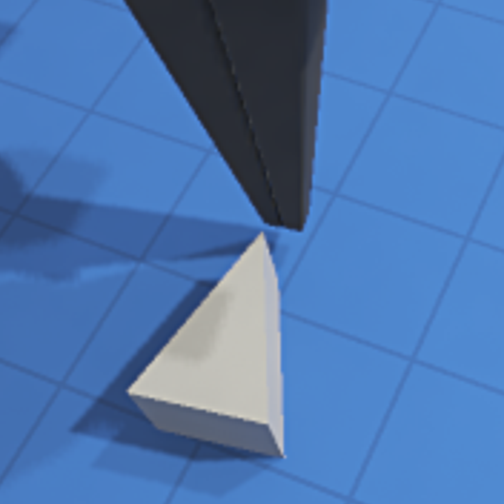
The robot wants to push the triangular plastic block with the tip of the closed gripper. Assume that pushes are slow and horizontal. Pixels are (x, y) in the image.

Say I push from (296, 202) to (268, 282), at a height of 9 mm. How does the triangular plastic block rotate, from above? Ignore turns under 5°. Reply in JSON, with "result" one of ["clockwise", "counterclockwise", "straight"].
{"result": "straight"}
